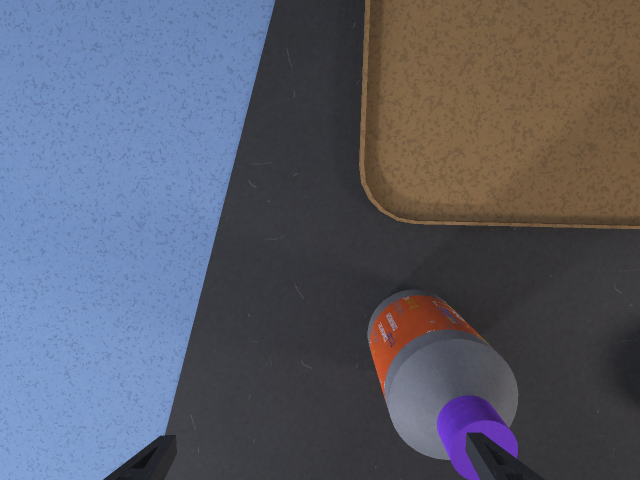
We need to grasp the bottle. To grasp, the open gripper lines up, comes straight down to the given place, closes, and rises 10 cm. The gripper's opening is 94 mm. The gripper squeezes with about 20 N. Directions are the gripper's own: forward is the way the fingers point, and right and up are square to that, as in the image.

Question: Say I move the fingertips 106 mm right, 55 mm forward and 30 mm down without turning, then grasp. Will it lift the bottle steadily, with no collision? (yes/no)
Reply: no
